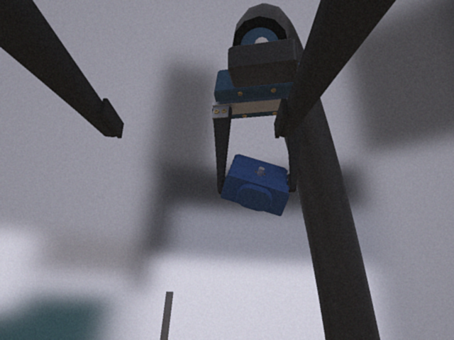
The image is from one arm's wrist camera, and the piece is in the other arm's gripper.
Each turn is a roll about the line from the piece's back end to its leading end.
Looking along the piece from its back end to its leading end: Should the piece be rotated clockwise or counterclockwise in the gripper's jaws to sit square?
Clockwise

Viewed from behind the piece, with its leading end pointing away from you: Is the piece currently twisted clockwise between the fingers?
No

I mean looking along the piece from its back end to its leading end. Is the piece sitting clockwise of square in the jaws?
No
